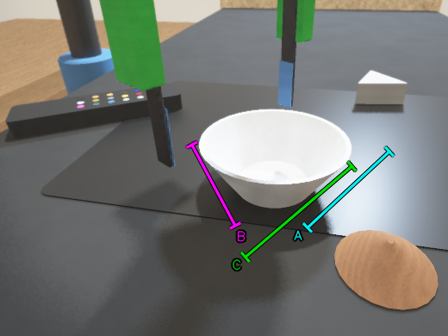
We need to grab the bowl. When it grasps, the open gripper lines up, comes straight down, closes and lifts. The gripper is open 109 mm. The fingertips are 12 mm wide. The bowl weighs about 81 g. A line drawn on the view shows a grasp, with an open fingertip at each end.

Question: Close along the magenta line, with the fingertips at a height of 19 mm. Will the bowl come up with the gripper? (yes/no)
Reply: no
